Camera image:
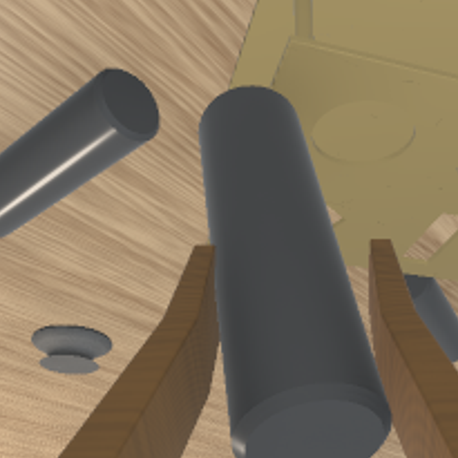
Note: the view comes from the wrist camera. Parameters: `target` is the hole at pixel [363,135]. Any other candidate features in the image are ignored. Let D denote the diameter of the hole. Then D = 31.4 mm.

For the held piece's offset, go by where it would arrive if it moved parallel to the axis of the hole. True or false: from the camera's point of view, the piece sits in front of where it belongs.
True
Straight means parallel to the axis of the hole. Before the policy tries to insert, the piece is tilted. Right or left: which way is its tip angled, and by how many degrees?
Left, 9 degrees
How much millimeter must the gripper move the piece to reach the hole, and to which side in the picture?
33.4 mm to the right
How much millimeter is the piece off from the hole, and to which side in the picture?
33.4 mm to the left
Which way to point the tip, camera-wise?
Toward the camera.
